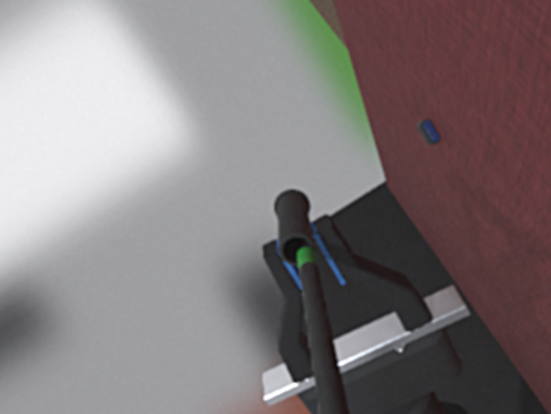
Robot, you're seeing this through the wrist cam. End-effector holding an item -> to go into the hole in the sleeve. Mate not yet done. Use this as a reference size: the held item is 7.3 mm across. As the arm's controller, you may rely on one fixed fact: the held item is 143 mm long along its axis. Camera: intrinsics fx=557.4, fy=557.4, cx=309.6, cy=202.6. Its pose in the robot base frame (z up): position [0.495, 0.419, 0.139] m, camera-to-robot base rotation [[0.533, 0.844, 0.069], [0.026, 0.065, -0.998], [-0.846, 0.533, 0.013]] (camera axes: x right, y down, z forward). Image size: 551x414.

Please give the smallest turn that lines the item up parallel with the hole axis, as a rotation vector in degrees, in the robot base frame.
[2, 0, -2]
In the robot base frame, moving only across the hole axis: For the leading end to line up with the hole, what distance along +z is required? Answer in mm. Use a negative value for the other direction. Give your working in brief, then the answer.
Move right ≈ -3.5 mm, along [0.43, -0.01, -0.90]
Move to the far side ≈ -1.4 mm, along [0.86, -0.30, 0.41]
z: -3.5 × -0.9 + -1.4 × 0.41 = 2.6 mm
=> 2.6
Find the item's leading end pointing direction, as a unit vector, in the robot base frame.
[-0.24, -0.97, -0.09]
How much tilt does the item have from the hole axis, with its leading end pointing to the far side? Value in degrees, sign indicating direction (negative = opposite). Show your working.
If it were straight, the item would be seen about 26° from end-on
It's seen about 24° from end-on
Its tail end leans 26 - 24 = 2° to the near side, so its leading end points to the far side
=> 2
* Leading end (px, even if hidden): (306, 254)
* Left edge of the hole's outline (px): (282, 251)
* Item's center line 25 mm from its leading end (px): (311, 283)
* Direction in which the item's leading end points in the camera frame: [-0.08, -0.32, 0.95]
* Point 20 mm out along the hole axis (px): (299, 273)
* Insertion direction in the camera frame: [-0.07, -0.36, 0.93]
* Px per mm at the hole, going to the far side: 2.3
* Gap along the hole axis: 2.3 mm
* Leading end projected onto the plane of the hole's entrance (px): (305, 252)
